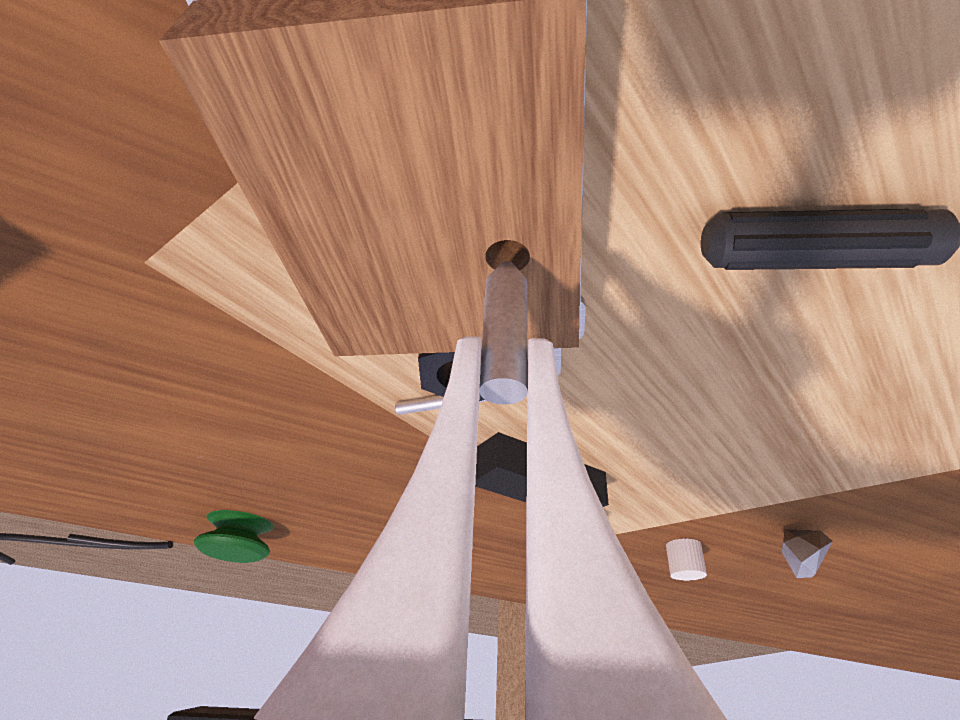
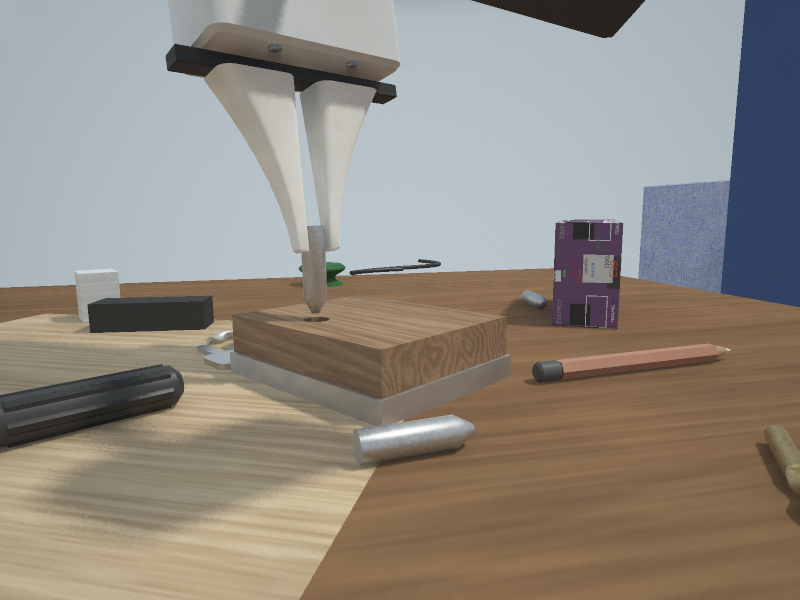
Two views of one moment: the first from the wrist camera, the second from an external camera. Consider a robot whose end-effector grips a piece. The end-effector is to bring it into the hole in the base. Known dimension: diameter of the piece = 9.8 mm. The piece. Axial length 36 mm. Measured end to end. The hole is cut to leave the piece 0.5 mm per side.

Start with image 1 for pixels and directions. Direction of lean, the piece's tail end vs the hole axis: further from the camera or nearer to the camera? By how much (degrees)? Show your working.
If it were straight, the piece would be seen about 44° from end-on
It's seen about 45° from end-on
Its tail end leans 45 - 44 = 1° further from the camera, so its leading end points nearer to the camera
So: 1 deg further

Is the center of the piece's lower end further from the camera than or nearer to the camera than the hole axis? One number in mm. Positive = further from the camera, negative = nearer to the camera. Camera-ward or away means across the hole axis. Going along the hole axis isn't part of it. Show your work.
Image 1: leading end at (506, 265), hole at (507, 256)
Image 2: leading end at (315, 312), hole at (316, 319)
Let g be the gap along the axis, d the offset away from image 1's camera, and s the offset to the right in image 1
s ≈ -0.1 mm
In image 1 it looks 2.1 mm out along the axis: 0.69 g + 0.73 d = 2.1
In image 2 it looks 2.8 mm out along the axis: 0.98 g + 0.16 d - 0.1 s = 2.8
Solving: g = 2.8 mm, d = 0.2 mm
So: 0.2
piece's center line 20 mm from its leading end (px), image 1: (505, 330)
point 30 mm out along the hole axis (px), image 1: (504, 355)
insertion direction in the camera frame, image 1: [0.04, -0.79, 0.61]
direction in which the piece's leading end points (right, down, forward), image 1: [0.04, -0.80, 0.60]
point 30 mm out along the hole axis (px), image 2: (313, 247)
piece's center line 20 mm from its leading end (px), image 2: (314, 265)
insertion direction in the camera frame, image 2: [0.01, 0.99, 0.16]
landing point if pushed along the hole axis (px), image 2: (316, 319)
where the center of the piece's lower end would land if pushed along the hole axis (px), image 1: (507, 257)
